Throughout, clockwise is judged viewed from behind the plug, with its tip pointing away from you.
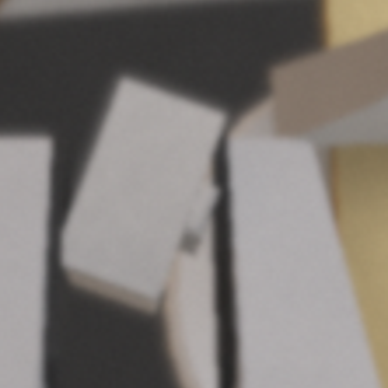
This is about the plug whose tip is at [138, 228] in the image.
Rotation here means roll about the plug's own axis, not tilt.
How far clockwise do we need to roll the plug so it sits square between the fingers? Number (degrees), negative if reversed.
-20
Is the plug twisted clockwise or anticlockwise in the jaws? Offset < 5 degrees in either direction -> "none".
Clockwise
